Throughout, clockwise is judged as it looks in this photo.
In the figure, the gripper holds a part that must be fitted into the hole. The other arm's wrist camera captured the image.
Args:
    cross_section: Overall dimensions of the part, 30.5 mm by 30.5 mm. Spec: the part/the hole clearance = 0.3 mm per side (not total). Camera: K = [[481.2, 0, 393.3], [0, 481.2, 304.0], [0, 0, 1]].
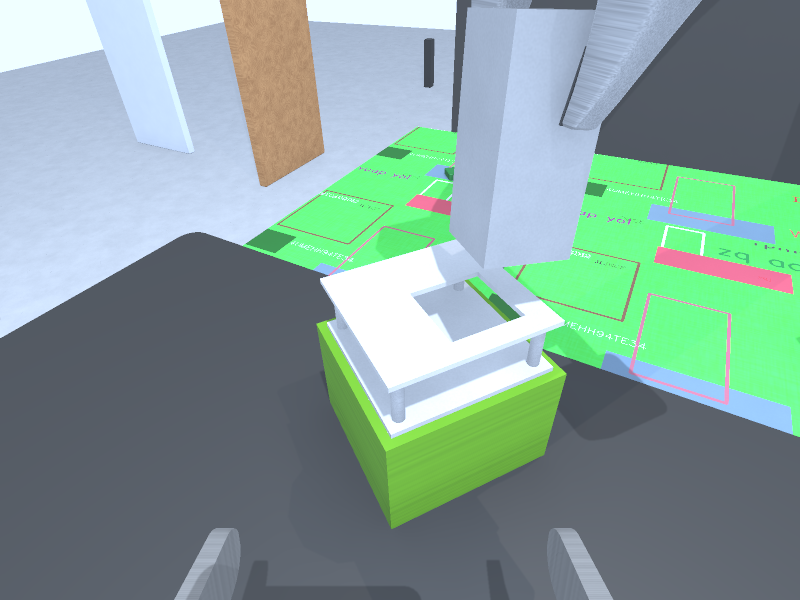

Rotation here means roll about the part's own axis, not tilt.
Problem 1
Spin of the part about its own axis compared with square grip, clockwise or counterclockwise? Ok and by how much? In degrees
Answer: 13.5° clockwise
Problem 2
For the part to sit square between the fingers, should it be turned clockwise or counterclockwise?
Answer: counterclockwise
